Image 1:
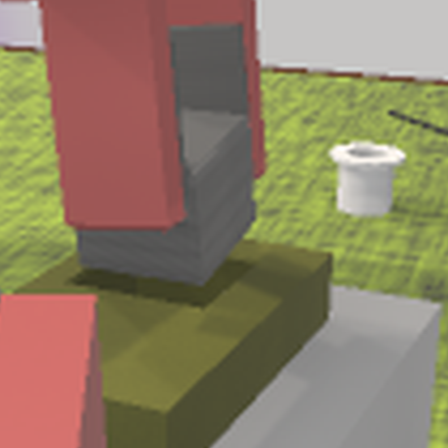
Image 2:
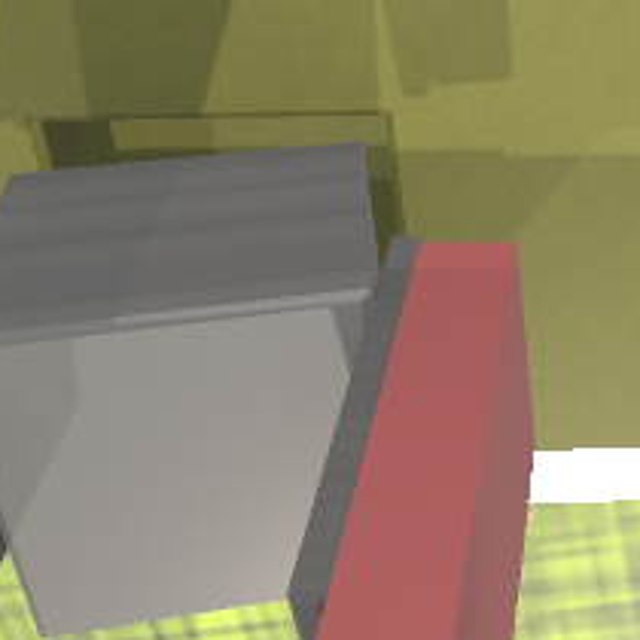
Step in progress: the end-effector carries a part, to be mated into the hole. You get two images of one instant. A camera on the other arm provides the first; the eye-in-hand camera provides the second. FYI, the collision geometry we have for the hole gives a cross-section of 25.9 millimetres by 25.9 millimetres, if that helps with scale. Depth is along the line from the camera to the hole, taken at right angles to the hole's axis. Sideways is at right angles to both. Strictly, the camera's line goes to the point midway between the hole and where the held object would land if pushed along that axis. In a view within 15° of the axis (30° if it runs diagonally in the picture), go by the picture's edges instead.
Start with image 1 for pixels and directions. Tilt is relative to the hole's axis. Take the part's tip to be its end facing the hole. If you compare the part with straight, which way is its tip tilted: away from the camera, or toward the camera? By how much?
Away from the camera, 9.0 degrees

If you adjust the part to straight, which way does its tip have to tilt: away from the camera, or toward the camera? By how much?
Toward the camera, 9.0 degrees

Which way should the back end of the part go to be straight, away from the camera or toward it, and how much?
Away from the camera, 9.0 degrees.

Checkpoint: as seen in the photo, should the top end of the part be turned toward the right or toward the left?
right

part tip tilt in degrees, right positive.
5.4

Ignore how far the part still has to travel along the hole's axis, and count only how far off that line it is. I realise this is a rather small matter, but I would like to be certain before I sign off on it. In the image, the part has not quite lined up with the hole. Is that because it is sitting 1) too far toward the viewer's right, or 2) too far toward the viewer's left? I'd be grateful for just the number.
1
